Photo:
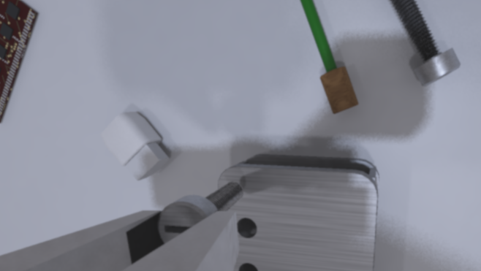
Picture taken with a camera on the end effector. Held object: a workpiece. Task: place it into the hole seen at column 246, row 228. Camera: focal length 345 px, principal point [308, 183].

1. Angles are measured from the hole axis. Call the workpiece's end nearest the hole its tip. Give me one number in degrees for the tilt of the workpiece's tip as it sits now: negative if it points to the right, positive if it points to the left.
+6°
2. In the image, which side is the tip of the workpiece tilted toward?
Left
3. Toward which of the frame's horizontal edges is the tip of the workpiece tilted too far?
Toward the bottom edge
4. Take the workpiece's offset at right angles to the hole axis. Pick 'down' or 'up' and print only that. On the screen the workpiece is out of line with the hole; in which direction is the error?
up
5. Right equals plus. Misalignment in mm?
-1.9 mm
